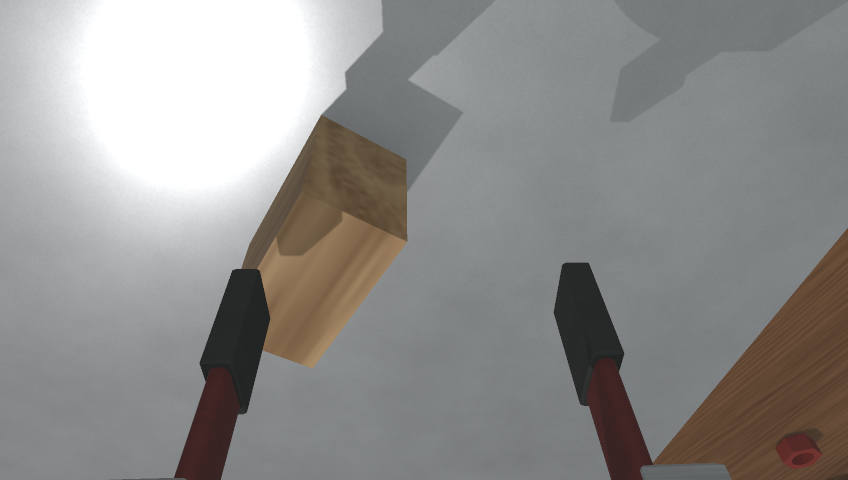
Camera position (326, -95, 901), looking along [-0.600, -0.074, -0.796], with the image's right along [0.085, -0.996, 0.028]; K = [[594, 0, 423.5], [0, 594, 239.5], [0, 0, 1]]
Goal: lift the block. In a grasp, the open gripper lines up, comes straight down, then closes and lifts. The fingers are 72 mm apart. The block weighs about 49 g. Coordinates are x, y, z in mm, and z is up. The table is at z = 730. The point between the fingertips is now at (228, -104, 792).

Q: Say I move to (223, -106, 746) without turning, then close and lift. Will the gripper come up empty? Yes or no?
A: Yes
